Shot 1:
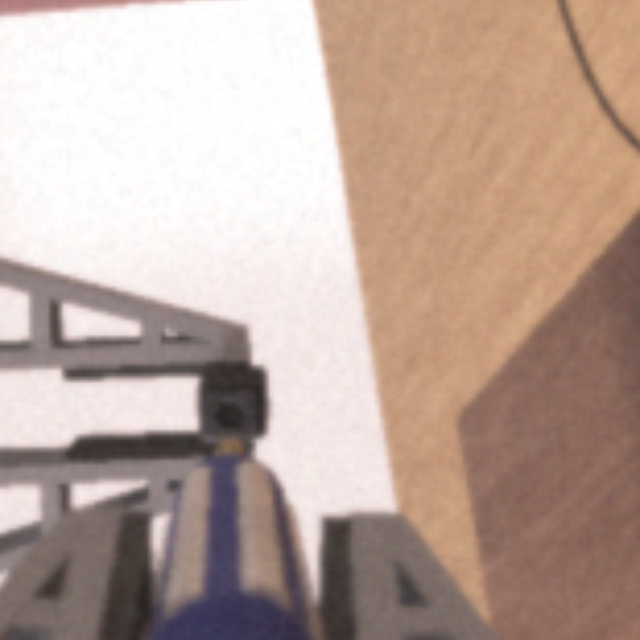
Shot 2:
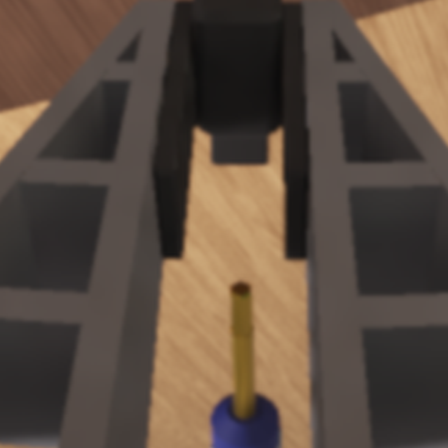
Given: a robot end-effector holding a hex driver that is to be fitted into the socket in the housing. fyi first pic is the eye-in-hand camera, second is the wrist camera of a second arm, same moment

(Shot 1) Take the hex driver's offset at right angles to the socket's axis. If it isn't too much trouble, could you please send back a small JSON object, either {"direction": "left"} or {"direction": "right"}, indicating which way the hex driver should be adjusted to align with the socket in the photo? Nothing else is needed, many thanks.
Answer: {"direction": "left"}
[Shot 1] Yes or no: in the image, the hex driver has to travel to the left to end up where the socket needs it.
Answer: Yes
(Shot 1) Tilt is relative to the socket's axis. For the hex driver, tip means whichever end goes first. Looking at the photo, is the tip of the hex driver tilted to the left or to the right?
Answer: To the left.
